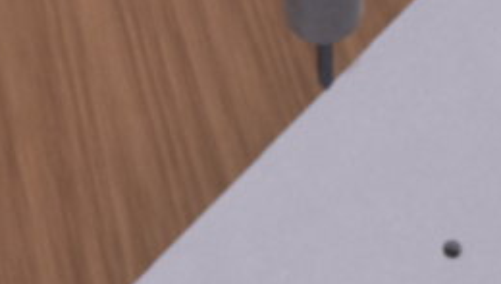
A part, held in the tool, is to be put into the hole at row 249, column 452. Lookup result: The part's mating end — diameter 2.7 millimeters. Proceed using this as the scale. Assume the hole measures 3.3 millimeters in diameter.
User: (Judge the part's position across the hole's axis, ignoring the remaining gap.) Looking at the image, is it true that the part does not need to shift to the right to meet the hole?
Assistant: No
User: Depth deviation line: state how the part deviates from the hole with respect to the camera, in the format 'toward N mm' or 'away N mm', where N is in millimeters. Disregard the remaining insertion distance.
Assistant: away 18.0 mm
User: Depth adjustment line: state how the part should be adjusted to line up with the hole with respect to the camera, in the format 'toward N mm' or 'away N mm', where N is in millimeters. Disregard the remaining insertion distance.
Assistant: toward 18.0 mm
